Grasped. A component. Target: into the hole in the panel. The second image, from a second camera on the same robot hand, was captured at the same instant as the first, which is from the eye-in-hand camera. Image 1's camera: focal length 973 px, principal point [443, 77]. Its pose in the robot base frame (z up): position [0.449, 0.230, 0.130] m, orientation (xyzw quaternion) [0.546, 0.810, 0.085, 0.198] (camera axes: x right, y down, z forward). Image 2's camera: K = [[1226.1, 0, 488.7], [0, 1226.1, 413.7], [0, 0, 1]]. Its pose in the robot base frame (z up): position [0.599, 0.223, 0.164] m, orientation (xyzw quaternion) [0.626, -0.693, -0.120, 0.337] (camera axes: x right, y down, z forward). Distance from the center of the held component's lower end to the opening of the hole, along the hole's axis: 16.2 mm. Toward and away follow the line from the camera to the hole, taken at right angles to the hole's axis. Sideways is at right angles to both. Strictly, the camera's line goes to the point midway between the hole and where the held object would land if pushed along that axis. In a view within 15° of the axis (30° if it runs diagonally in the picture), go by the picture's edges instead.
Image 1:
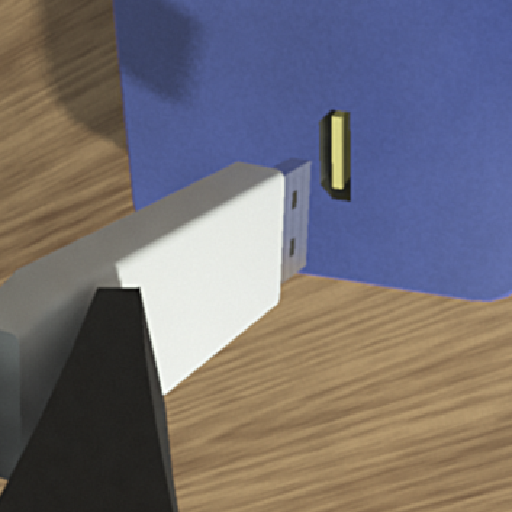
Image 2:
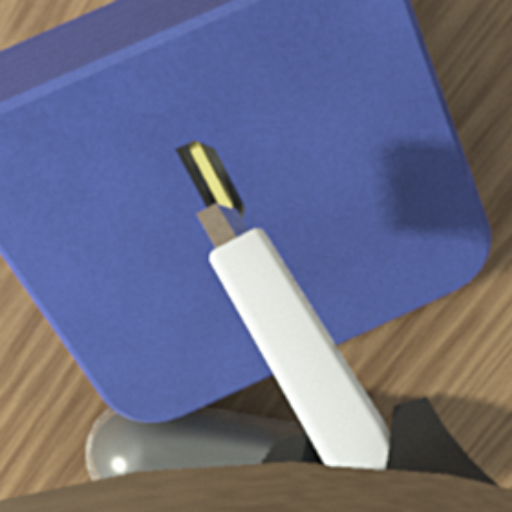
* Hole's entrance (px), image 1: [335, 155]
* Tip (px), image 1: [293, 209]
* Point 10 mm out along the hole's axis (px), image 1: [310, 187]
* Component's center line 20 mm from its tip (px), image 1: [206, 265]
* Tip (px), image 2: [234, 244]
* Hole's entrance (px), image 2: [214, 185]
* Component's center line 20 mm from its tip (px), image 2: [292, 341]
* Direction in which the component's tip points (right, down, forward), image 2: [-0.46, -0.65, 0.61]
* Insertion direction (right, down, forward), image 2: [-0.32, -0.59, 0.74]
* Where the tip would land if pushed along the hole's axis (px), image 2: [214, 185]
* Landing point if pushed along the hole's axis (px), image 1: [335, 155]

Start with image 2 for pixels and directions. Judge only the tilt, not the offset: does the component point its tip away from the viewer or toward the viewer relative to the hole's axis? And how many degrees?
Toward, 9°

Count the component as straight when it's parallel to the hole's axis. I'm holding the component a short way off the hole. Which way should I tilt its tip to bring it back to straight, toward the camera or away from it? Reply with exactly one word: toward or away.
away

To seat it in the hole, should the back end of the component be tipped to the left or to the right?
left

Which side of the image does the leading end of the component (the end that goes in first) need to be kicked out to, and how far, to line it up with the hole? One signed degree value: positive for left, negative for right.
-8°

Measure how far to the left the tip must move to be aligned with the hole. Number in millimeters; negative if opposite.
0.0
